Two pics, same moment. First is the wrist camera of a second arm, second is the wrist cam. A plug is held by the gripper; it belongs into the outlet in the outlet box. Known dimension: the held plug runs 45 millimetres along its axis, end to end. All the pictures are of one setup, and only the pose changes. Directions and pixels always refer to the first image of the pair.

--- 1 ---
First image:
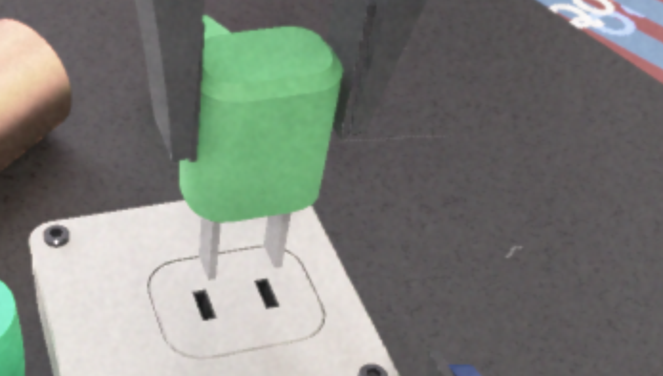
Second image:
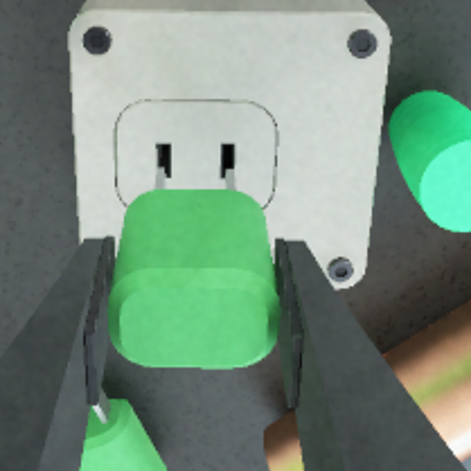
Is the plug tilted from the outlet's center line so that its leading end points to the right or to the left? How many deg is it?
0°
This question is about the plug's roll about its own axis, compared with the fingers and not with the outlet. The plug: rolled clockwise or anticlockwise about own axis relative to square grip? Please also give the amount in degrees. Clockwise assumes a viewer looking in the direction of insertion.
0°

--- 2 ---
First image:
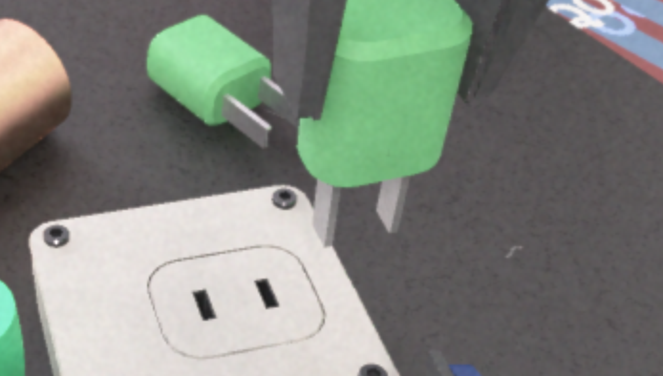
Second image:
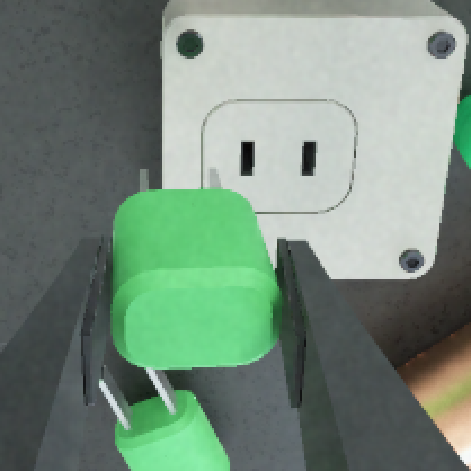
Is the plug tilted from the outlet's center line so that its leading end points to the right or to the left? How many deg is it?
Right, 3°
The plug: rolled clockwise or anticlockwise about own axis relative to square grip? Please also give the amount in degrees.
0°

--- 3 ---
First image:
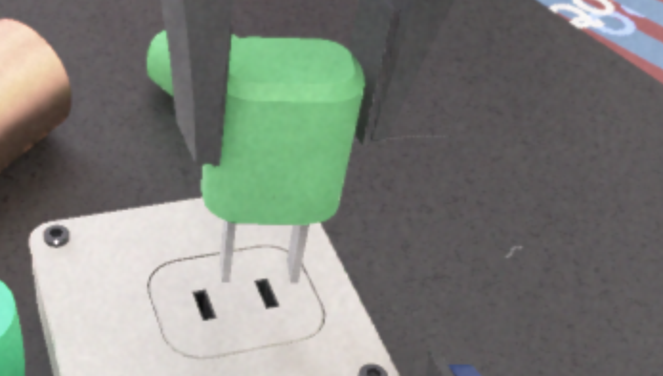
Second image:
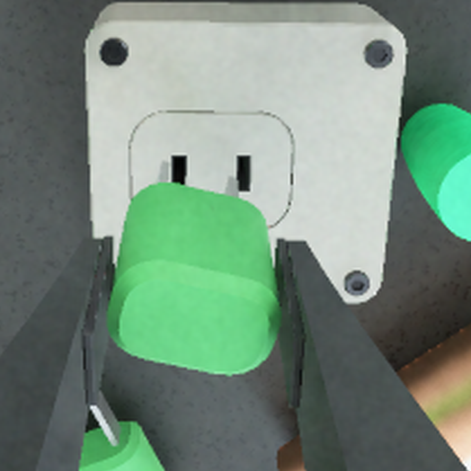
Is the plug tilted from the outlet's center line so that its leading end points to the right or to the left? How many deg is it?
0°
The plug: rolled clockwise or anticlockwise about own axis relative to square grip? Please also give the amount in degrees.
Clockwise, 14°

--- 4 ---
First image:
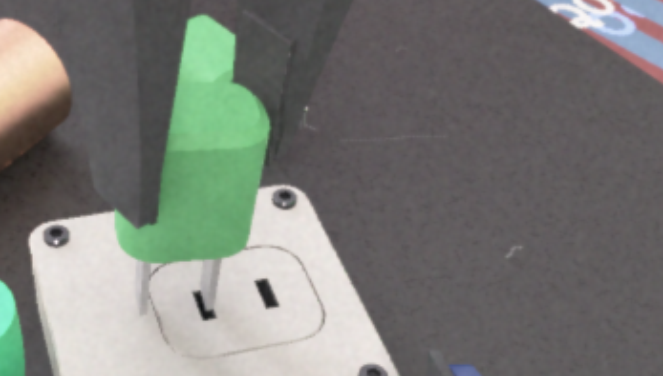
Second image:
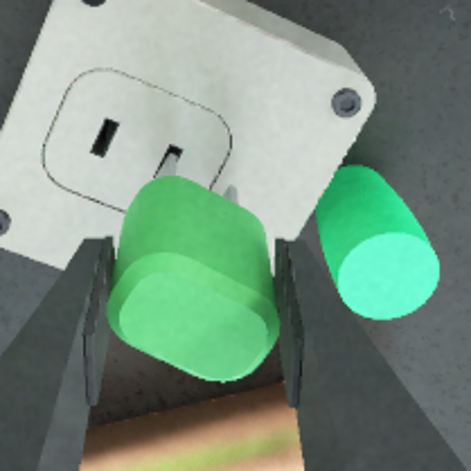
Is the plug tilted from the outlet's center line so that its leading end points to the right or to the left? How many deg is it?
Left, 3°
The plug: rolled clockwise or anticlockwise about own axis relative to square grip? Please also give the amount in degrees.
Clockwise, 29°
